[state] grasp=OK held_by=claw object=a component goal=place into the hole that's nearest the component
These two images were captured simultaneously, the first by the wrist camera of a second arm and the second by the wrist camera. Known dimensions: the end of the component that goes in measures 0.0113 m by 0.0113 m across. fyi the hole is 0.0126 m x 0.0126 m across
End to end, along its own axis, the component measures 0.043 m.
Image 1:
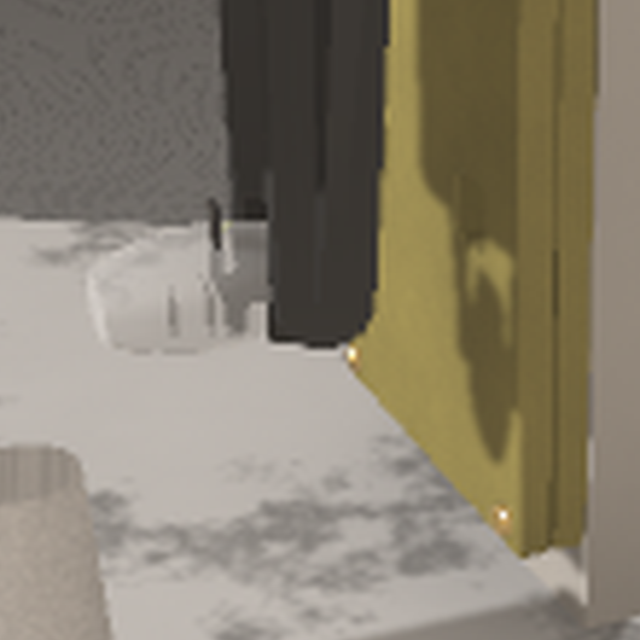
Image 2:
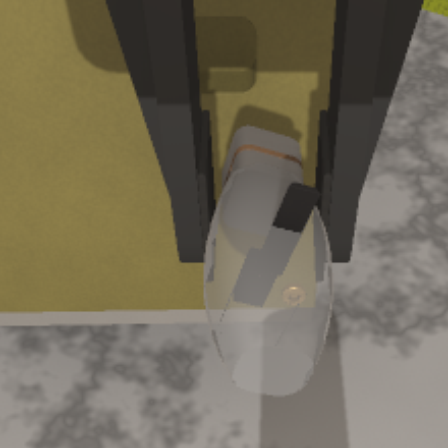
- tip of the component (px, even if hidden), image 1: (357, 257)
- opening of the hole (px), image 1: (471, 213)
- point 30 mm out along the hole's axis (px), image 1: (305, 235)
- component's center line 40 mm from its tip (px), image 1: (114, 304)
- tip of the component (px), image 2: (260, 160)
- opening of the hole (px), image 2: (220, 57)
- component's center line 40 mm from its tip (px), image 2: (272, 357)
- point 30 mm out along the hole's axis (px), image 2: (219, 174)
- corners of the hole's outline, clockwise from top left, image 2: (180, 18), (255, 17), (256, 93), (187, 94)
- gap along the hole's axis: 23.3 mm
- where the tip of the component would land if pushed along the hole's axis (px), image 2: (257, 72)
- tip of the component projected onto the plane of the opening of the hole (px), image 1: (486, 239)
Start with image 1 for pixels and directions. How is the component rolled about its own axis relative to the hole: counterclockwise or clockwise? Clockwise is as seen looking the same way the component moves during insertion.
clockwise
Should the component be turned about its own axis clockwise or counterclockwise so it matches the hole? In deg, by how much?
counterclockwise, 19 degrees
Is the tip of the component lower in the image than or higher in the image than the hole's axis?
lower
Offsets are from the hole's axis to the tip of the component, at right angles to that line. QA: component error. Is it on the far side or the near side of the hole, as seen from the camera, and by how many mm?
Near side, 5.3 mm
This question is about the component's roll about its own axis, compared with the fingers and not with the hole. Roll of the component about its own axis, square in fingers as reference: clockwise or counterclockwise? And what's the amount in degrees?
clockwise, 19 degrees
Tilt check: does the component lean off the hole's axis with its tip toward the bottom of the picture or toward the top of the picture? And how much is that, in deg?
up, 3 degrees
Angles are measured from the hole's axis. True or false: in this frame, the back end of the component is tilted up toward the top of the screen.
False
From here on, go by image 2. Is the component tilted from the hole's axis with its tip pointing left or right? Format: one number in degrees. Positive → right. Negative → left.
-1
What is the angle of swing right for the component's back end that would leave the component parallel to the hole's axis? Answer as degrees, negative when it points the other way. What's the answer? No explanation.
-1
